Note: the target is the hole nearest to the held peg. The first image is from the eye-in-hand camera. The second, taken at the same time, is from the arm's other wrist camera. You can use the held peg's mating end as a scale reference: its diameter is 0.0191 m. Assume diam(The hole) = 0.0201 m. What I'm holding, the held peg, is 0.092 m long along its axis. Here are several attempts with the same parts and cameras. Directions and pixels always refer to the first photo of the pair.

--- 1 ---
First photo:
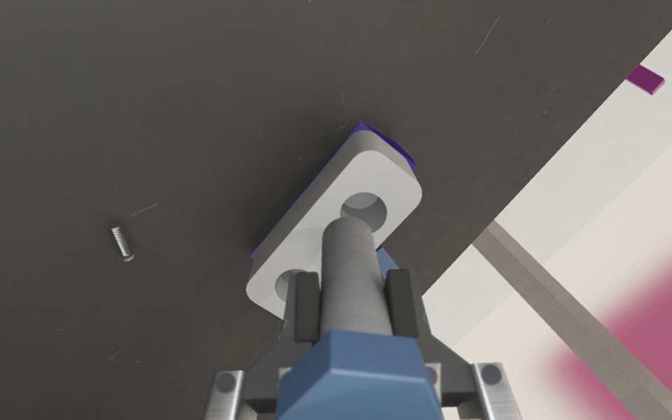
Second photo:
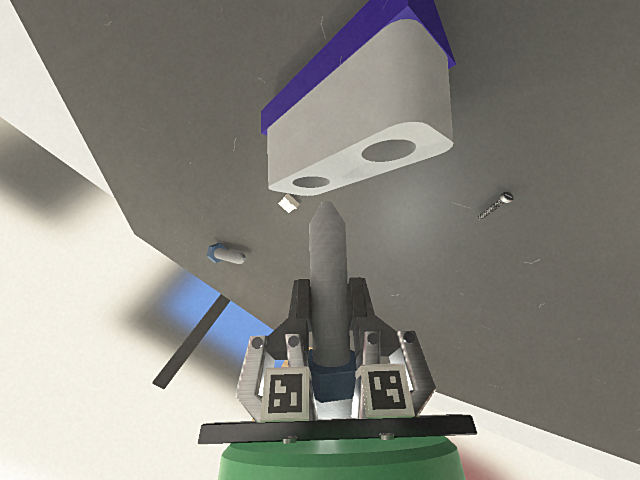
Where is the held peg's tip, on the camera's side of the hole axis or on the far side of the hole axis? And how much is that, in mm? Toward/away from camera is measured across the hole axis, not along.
camera's side, 1.2 mm
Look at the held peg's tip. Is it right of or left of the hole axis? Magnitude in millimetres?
left, 7.6 mm
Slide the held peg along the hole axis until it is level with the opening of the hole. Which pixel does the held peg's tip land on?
(345, 213)

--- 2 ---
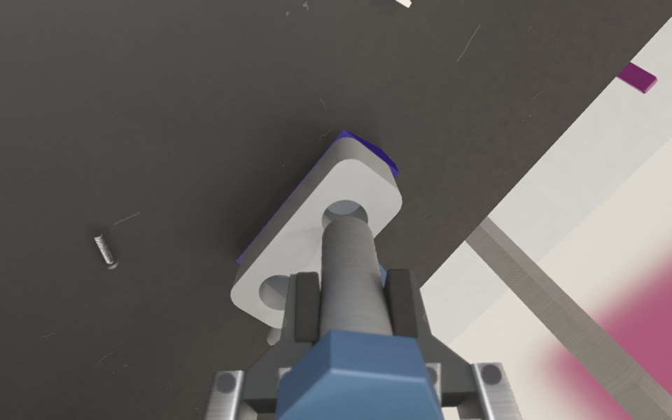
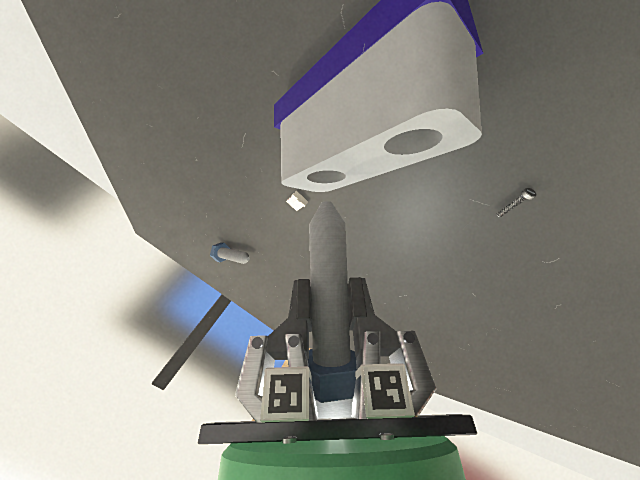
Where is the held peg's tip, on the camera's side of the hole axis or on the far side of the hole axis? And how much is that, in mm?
camera's side, 4.1 mm
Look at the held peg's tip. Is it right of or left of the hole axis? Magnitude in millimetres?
right, 0.4 mm
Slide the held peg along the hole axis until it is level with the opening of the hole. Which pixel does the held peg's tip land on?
(344, 212)

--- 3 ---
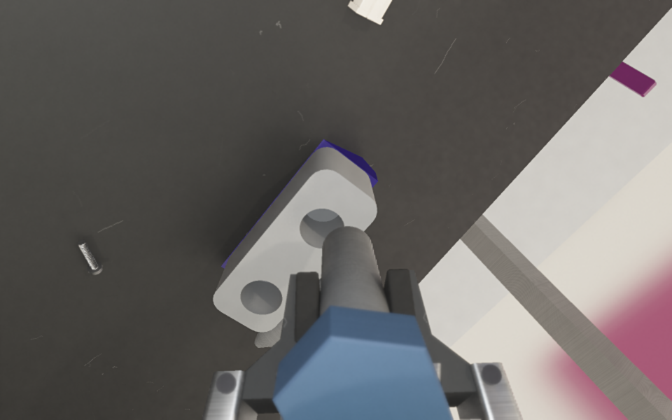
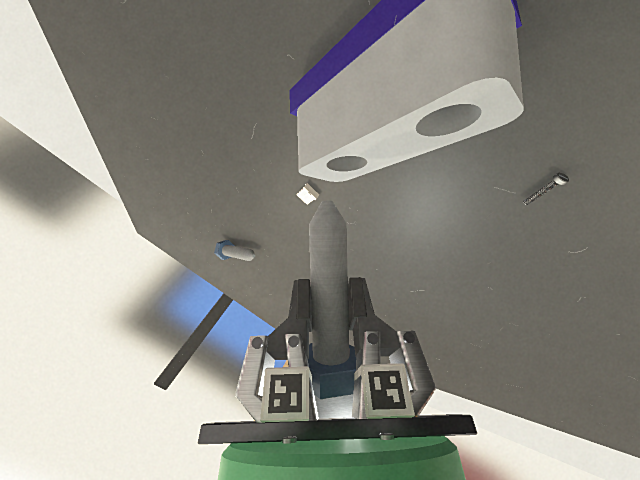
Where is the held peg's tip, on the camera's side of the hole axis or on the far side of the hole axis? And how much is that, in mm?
camera's side, 4.3 mm
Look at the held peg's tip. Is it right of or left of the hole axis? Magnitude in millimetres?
right, 10.1 mm
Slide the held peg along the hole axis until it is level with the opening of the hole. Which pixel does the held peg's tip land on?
(344, 219)
